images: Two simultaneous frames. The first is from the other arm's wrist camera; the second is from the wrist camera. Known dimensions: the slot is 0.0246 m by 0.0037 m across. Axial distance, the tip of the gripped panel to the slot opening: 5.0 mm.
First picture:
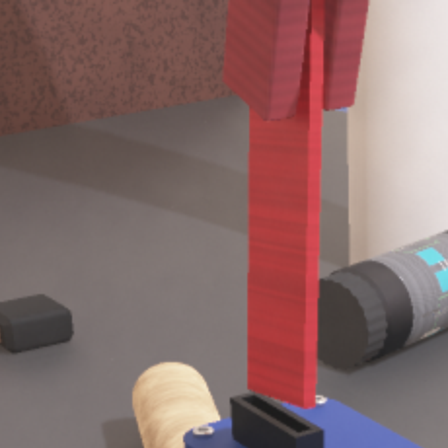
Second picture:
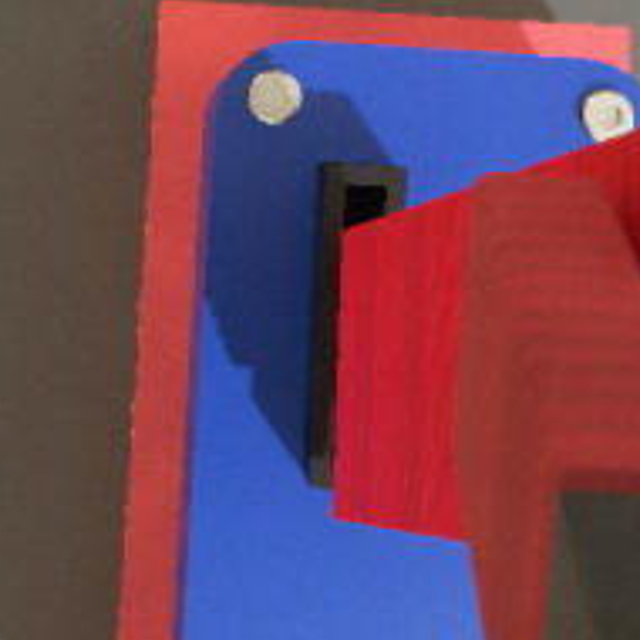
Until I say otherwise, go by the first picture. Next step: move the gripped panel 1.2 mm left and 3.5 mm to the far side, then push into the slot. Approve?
No. Tilt the gripped panel's rear end 3.4 degrees left and 10.7 degrees to the near side, pivoting on its tip. Then make that move, and slide it straight in.
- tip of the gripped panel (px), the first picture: (280,398)
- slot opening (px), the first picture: (275,413)
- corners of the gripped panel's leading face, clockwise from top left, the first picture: (246,389), (258,388), (315,408), (303,409)
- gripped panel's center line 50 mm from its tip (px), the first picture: (283,165)
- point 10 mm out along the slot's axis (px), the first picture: (273,371)
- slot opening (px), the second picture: (359,325)
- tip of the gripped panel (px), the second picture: (353,373)
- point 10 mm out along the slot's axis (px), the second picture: (370,335)
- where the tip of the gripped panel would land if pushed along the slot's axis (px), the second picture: (348,367)
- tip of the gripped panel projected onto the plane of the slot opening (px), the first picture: (281,419)

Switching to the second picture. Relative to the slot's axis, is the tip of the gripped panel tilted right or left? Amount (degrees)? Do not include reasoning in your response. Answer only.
left, 8.8 degrees
